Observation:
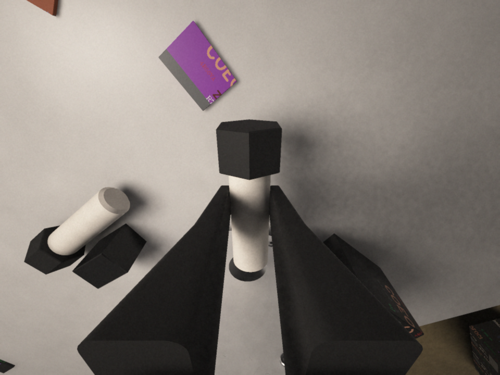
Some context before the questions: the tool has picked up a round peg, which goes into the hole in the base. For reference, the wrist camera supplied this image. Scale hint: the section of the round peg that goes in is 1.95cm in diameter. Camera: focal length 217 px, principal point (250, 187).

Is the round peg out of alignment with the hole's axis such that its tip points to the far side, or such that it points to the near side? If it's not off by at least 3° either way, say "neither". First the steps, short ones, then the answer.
If it were straight, the round peg would be seen about 43° from end-on
It's seen about 45° from end-on
Its rear end leans 45 - 43 = 2° to the far side, so its tip points to the near side
So: neither
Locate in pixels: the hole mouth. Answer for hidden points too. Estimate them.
(247, 265)
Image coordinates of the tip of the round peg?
(250, 261)
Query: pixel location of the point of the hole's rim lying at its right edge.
(266, 265)
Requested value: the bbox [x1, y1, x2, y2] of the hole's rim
[228, 251, 266, 281]
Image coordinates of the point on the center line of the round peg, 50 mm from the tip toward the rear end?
(249, 181)
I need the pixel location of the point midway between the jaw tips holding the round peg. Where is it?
(250, 196)
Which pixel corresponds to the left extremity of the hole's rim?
(228, 265)
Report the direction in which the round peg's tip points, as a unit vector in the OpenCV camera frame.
[0.01, 0.90, 0.44]
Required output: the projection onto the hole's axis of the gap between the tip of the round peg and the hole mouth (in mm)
2.9 mm
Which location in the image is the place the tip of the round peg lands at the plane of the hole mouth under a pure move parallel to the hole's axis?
(250, 264)
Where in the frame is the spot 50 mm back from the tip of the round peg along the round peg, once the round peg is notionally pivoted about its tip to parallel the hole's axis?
(250, 182)
